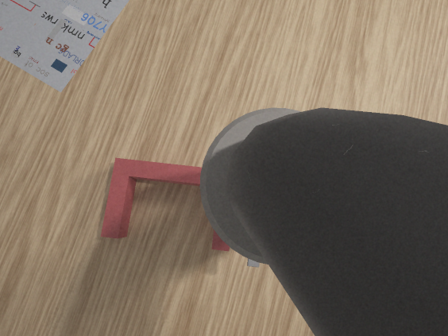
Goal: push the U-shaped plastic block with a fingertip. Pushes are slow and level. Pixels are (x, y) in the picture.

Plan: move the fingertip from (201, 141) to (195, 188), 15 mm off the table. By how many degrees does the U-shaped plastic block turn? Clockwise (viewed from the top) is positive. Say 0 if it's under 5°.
16
